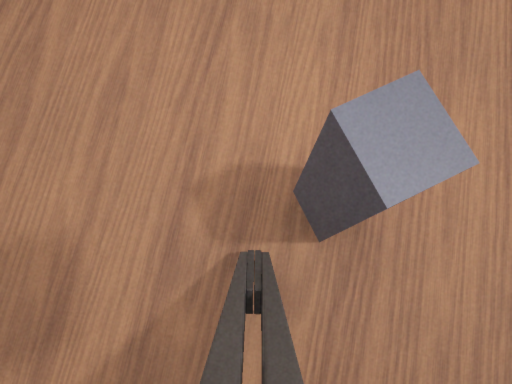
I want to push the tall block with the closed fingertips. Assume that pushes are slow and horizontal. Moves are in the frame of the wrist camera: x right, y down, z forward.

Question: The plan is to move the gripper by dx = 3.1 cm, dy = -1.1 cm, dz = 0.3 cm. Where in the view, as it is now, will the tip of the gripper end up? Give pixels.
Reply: (335, 230)

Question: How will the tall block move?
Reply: It slides, and turns counterclockwise by about 35° (seen from above).

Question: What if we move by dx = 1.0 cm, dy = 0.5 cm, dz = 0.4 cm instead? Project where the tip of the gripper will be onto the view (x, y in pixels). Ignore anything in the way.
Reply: (279, 270)

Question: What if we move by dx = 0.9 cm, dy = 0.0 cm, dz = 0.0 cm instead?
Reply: (277, 260)
